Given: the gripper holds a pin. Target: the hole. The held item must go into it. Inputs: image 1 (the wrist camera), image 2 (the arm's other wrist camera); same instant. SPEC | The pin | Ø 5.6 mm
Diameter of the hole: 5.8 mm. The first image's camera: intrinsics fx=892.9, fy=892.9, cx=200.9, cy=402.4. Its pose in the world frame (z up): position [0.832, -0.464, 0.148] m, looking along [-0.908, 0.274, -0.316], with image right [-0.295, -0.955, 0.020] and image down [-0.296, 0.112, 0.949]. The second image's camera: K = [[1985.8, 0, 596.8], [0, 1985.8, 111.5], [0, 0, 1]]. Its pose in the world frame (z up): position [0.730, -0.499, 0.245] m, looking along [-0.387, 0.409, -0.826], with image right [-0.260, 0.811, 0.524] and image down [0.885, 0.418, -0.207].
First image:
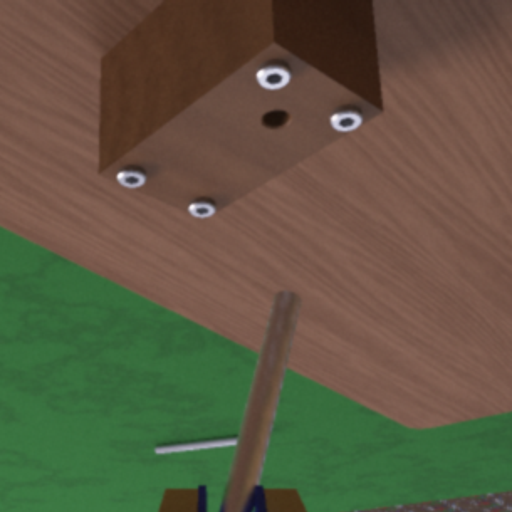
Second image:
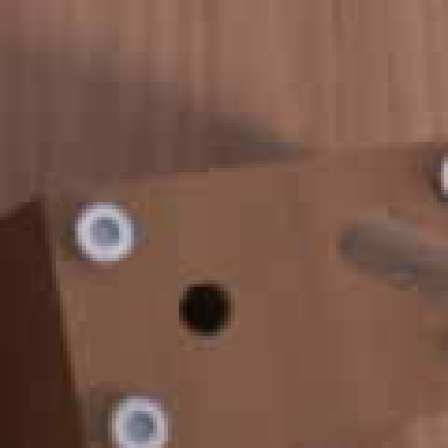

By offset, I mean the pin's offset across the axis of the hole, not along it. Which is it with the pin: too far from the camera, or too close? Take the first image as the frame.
Too far from the camera, 1.5 mm.
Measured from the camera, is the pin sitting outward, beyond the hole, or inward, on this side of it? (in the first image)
Outward
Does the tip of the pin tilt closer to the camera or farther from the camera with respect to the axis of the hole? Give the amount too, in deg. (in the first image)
farther, 16 degrees
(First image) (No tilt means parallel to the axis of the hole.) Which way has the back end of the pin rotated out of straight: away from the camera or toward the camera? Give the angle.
Toward the camera, 16°
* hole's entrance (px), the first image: [276, 119]
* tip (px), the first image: [287, 300]
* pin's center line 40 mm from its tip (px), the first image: [244, 474]
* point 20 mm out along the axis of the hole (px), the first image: [280, 203]
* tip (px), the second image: [364, 240]
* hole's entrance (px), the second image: [205, 308]
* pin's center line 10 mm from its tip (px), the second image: [413, 261]
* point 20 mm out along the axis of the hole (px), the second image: [274, 284]
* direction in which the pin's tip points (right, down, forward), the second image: [-0.55, -0.15, 0.82]
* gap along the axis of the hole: 4.10 cm
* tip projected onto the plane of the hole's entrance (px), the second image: [209, 295]
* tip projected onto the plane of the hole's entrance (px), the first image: [277, 123]
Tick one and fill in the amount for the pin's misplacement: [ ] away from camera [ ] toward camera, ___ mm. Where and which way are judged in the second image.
Away from camera, 1.0 mm
